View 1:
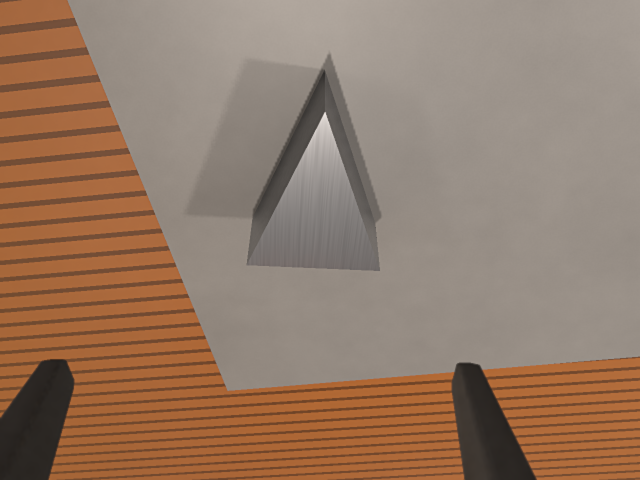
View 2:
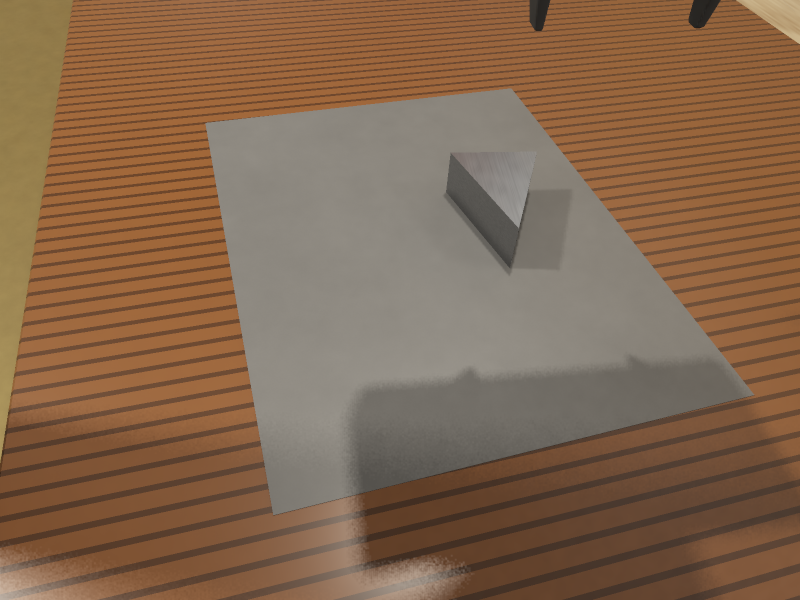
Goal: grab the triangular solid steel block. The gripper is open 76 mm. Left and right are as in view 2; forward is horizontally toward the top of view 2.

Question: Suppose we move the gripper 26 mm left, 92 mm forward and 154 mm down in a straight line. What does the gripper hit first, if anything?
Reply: Nothing
